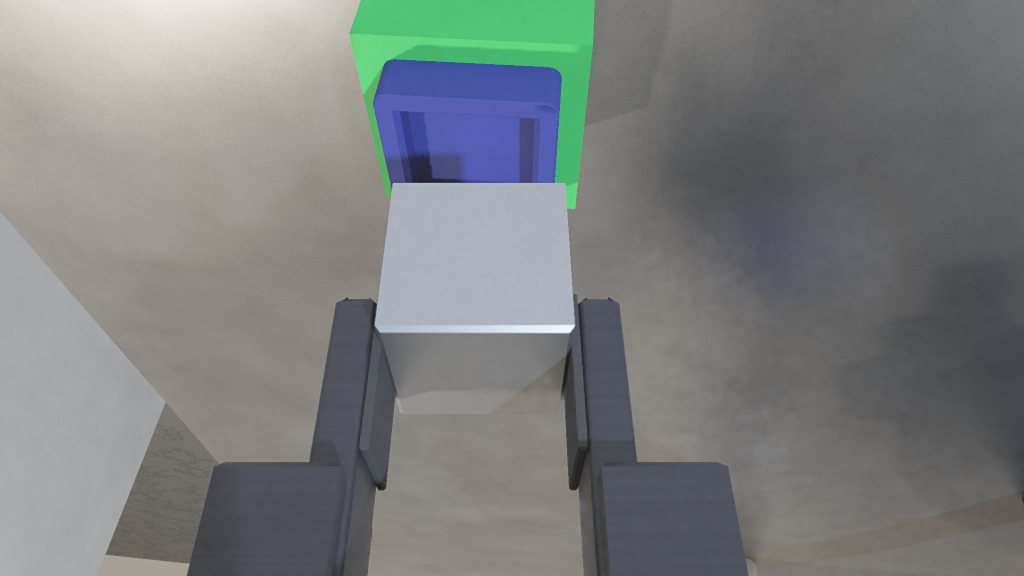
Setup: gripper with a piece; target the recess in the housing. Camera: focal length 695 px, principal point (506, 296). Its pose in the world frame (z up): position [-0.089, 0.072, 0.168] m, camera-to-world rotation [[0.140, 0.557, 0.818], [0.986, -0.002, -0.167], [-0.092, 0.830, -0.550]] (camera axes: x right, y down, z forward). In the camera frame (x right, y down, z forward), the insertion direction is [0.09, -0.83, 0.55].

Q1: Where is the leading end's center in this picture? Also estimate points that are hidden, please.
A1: (481, 234)
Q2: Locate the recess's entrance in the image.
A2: (469, 167)
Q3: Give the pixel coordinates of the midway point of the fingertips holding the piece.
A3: (479, 321)
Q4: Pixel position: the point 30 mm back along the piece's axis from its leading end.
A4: (478, 370)
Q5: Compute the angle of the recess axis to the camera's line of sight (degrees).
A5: 47 deg
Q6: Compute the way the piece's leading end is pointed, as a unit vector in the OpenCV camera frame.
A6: [0.00, -0.82, 0.57]
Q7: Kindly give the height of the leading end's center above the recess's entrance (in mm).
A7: 37 mm
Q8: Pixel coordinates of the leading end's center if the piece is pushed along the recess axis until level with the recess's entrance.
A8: (500, 104)
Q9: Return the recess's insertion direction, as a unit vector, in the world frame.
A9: [0.00, 0.00, -1.00]
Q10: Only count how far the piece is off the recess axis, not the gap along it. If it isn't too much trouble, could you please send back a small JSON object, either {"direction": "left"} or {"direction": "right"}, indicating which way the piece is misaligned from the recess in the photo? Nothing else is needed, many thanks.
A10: {"direction": "right"}
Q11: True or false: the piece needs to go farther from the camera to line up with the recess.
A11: True
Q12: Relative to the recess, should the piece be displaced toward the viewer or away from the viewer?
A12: Away from the viewer
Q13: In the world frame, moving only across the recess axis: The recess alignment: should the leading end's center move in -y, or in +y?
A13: -y
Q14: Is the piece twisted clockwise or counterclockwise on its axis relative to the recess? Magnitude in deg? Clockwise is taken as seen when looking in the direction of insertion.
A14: clockwise, 1 deg
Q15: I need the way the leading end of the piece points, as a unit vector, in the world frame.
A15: [0.01, -0.09, -1.00]
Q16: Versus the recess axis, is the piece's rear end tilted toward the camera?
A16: yes
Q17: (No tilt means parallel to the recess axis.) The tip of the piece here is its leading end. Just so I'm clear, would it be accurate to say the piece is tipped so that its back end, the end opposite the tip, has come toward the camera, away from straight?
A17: Yes
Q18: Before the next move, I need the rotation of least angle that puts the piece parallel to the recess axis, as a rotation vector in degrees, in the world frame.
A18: [5, 1, 0]
